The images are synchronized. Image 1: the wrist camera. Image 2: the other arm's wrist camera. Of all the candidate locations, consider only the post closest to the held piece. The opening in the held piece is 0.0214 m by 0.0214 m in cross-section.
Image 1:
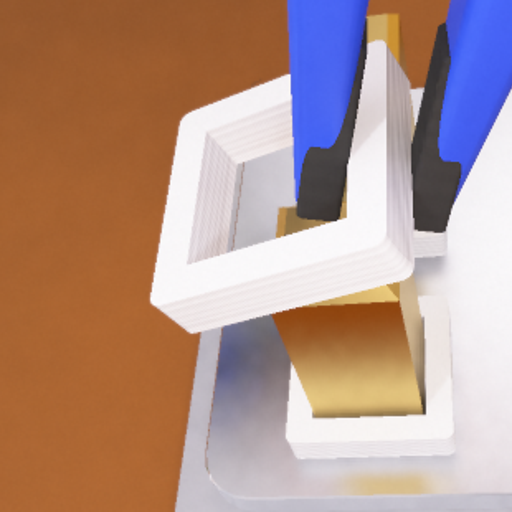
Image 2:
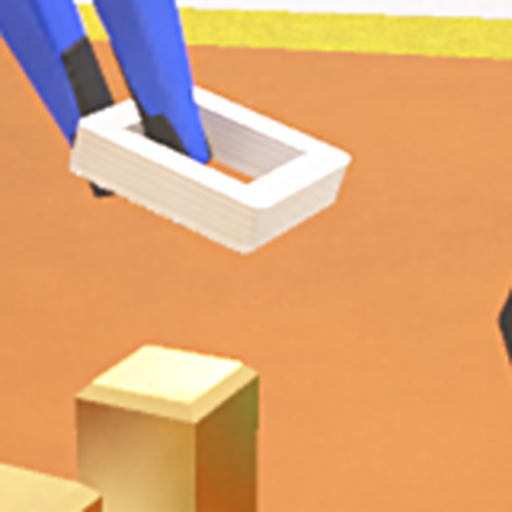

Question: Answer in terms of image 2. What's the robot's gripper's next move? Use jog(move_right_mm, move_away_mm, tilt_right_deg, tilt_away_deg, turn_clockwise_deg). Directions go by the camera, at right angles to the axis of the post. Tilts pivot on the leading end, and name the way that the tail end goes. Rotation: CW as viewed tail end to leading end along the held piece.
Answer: jog(-5.6, -11.8, -16, 7, 0)
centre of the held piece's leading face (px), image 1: [300, 204]
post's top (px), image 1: [333, 243]
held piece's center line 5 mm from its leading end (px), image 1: [280, 182]
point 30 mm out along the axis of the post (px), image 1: [293, 107]
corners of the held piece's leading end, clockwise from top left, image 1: [212, 148], [411, 76], [415, 278], [186, 336]
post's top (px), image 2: [167, 373]
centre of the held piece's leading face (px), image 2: [202, 185]
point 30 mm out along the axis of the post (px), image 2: [164, 181]
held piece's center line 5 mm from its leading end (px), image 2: [212, 155]
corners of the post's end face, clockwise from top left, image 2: [92, 382], [146, 345], [241, 363], [189, 402]
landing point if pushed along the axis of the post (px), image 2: [203, 343]
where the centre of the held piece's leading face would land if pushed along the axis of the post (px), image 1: [335, 313]
